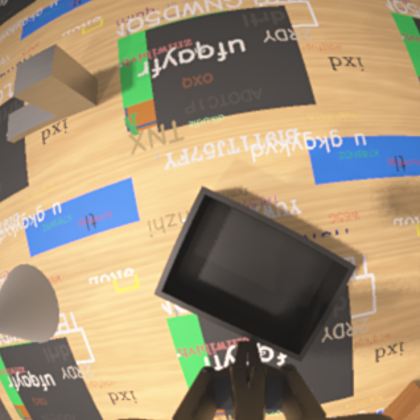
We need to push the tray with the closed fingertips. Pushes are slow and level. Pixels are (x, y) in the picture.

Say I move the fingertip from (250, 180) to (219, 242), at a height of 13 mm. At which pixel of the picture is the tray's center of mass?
(254, 272)

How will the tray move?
It slides, and turns counterclockwise by about 30° (seen from above).
